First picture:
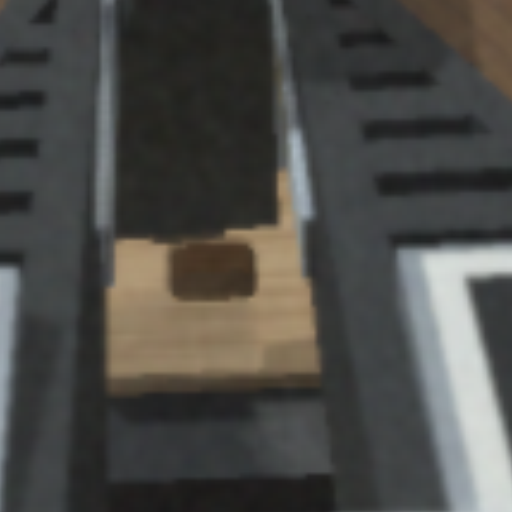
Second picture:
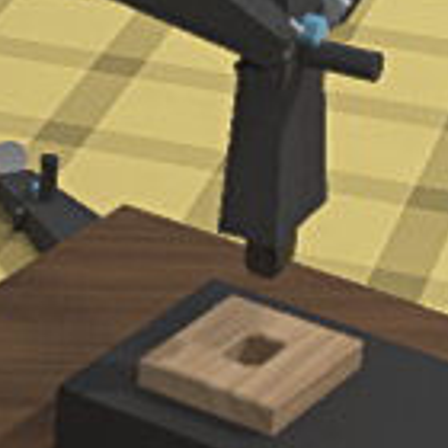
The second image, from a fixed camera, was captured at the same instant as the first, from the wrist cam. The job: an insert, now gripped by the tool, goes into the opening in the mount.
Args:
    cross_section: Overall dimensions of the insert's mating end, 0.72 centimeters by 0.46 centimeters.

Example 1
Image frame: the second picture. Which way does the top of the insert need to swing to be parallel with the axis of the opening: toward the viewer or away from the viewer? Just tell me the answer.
Away

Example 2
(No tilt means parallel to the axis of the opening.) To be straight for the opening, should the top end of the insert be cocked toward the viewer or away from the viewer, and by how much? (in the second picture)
Away from the viewer, 2°

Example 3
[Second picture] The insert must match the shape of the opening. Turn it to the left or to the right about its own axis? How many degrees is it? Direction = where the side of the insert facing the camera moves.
4° left

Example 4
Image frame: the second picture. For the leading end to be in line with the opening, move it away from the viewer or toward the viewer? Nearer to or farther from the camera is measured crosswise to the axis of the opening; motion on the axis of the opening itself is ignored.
Toward

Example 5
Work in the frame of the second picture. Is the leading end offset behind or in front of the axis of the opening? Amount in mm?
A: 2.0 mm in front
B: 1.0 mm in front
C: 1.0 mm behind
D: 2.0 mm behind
D

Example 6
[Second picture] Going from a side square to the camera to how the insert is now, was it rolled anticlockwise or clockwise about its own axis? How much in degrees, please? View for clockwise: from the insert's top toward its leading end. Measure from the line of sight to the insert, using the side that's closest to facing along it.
25° clockwise

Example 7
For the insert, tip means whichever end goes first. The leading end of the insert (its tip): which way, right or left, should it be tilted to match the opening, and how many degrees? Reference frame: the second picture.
Left, 2°

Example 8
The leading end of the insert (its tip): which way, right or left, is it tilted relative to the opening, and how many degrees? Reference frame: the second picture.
Right, 2°

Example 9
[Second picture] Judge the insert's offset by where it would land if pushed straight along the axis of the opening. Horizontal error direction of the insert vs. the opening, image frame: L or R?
R

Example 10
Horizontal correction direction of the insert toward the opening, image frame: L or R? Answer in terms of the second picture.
L
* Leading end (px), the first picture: (184, 222)
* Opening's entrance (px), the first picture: (213, 270)
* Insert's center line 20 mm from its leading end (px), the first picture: (189, 121)
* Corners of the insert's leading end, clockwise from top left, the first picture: (149, 206), (214, 200), (219, 239), (154, 245)
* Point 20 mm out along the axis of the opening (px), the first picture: (208, 178)
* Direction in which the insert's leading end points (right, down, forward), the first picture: [0.04, 0.54, 0.84]
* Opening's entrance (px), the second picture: (252, 348)
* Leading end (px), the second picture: (269, 267)
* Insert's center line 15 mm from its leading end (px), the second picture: (275, 163)
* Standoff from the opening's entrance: 11.1 mm
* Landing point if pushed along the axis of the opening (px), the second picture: (262, 342)
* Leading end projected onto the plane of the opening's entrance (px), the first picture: (188, 270)

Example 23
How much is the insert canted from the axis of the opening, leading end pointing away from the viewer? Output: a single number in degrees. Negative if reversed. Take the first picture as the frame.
1

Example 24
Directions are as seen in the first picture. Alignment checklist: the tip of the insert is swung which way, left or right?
left

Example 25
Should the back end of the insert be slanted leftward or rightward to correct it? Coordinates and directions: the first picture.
It should be slanted leftward.
